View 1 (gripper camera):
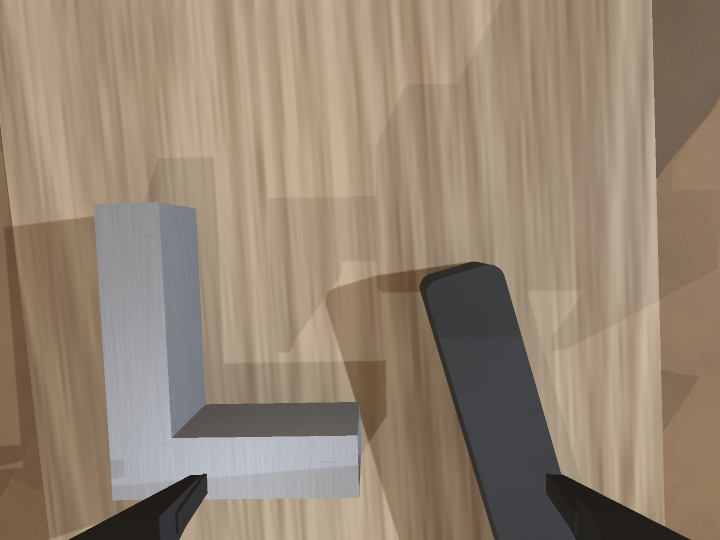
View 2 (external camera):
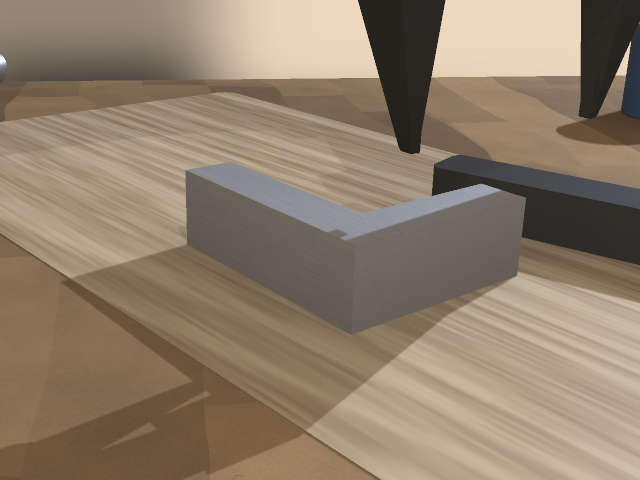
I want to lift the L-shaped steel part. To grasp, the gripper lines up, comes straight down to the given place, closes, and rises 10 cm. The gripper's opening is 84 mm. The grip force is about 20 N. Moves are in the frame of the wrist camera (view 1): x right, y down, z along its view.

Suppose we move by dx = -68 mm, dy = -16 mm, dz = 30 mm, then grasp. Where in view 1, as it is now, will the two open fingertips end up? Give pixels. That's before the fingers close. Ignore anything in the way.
(26, 386) and (288, 384)

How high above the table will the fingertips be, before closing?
15 mm

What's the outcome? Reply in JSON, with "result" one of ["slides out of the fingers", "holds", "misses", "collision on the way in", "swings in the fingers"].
{"result": "holds"}

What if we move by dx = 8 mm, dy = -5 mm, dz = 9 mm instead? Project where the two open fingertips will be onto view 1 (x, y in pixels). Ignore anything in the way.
(249, 448) and (563, 447)

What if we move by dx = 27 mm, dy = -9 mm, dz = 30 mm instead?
(323, 411) and (591, 410)

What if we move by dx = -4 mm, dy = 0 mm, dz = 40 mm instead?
(234, 427) and (484, 427)

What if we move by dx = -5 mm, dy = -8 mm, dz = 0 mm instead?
(187, 452) and (524, 451)

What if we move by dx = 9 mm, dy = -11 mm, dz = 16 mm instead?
(259, 417) and (555, 416)

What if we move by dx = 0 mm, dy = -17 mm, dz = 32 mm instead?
(241, 382) and (504, 380)
